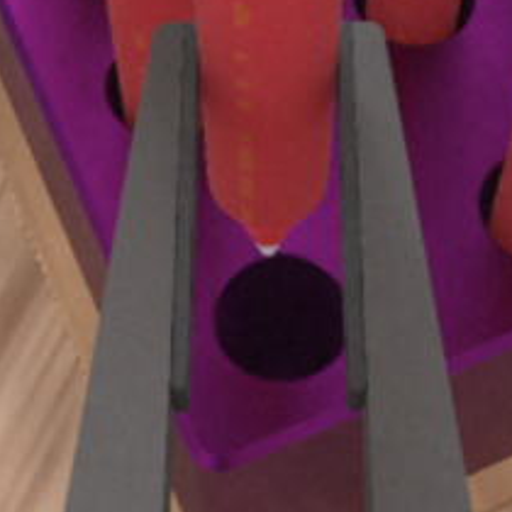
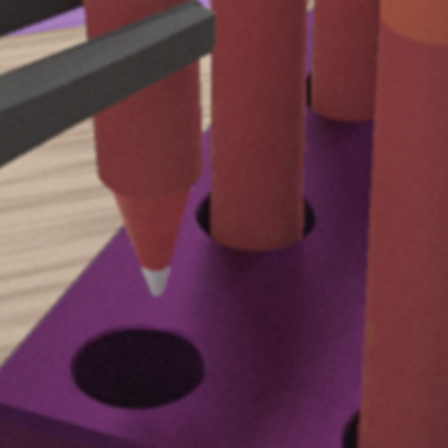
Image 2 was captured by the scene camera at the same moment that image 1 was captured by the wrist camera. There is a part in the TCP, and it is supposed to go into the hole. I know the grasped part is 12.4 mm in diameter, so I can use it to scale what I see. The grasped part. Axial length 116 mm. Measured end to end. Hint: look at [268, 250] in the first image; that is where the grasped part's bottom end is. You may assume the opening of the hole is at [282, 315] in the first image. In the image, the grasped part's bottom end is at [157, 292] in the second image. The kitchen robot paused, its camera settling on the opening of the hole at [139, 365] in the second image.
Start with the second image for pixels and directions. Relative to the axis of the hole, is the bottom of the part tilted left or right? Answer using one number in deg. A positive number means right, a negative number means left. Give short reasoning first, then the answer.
Bottom at [157, 292]
30 mm back along its center line: [145, 83]
If it were straight, that would be at [152, 80]
The difference has a component of 6.5 px left
At about 9.01 px/mm, that's 6.5 / 9.01 = 0.7 mm
Its rear end leans asin(0.7 / 30) = 1° that way, so its bottom points right
=> 1

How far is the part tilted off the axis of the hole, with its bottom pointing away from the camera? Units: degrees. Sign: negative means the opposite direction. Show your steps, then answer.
If it were straight, the part would be seen about 53° from end-on
It's seen about 52° from end-on
Its rear end leans 53 - 52 = 1° closer to the camera, so its bottom points farther from the camera
=> 1

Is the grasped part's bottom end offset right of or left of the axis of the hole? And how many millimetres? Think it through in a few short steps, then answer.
Bottom at [157, 292], hole at [139, 365]
Gap along the axis ≈ 8.0 mm
Pushed straight in, it lands at [158, 343]
Its miss has a component of 20.0 px right
Scale that way ≈ 8.26 px/mm
Offset = 20.0 / 8.26 = 2.4 mm
=> 2.4 mm right

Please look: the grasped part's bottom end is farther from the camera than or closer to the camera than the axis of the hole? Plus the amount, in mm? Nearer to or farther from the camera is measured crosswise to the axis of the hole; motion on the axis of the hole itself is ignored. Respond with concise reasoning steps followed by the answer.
The second image: bottom at [157, 292], hole at [139, 365]
The first image: bottom at [268, 250], hole at [282, 315]
Let g be the gap along the axis, d the offset away from the second image's camera, and s the offset to the right in the second image
s ≈ 2.4 mm
In the second image it looks 8.8 mm out along the axis: 0.77 g + 0.63 d = 8.8
In the first image it looks -1.8 mm across the axis (right is positive): -0.79 d + 0.61 s = -1.8
Solving: g = 8.0 mm, d = 4.1 mm
=> 4.1 mm farther
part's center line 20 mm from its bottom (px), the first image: [268, 166]
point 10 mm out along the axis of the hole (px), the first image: [283, 278]
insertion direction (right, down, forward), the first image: [0.00, 0.53, 0.85]
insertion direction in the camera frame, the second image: [-0.08, 0.81, 0.58]
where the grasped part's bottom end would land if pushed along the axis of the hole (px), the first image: [268, 280]

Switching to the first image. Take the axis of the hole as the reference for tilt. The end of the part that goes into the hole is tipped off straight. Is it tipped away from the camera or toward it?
away

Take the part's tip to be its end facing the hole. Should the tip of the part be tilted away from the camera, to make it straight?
No
